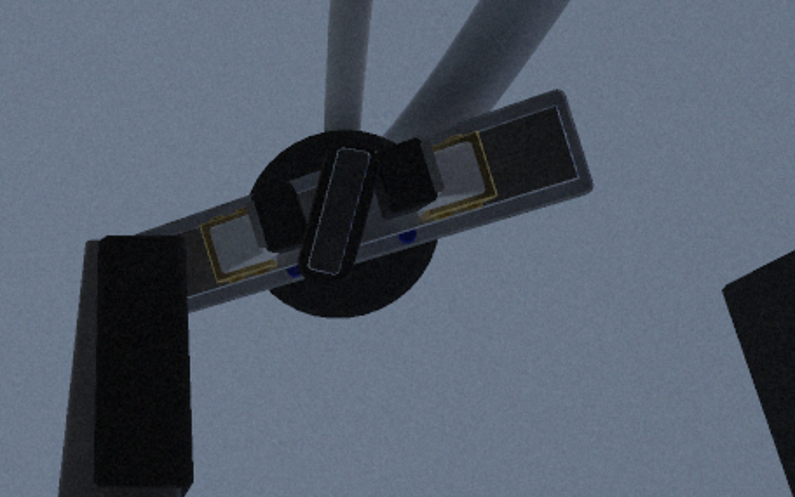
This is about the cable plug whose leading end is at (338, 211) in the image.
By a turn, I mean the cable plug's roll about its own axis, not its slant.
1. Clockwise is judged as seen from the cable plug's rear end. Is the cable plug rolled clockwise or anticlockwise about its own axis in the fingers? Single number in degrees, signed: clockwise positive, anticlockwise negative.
-31

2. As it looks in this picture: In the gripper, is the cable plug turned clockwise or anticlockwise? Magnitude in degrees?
clockwise, 31 deg
